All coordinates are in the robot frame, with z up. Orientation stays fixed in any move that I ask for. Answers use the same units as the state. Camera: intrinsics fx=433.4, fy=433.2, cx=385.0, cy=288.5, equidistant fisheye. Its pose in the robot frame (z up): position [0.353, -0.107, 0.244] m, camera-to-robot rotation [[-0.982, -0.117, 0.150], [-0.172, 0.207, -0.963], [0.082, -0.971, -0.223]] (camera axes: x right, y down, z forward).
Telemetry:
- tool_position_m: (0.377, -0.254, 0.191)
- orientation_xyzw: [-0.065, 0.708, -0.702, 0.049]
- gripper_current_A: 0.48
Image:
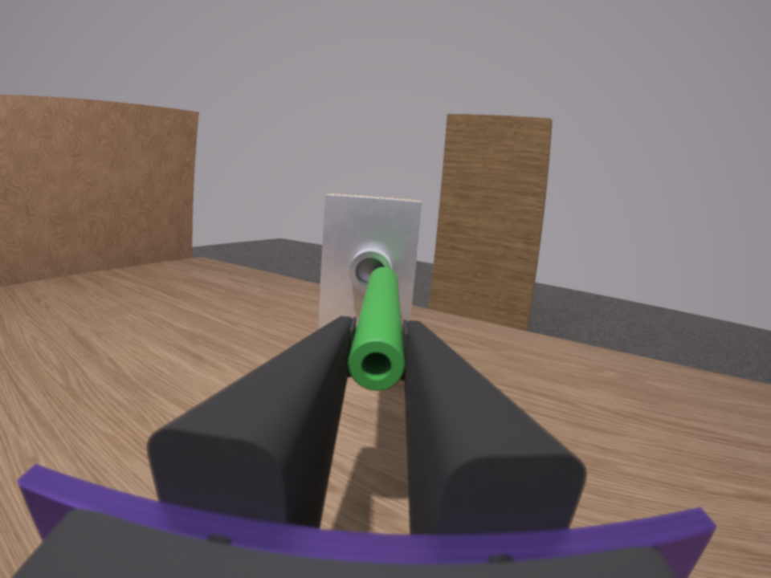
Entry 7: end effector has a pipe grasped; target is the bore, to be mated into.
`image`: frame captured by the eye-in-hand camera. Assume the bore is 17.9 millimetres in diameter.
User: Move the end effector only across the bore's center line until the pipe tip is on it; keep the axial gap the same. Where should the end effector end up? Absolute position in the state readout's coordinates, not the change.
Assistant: (0.385, -0.253, 0.195)
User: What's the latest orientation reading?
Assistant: [-0.065, 0.708, -0.702, 0.049]
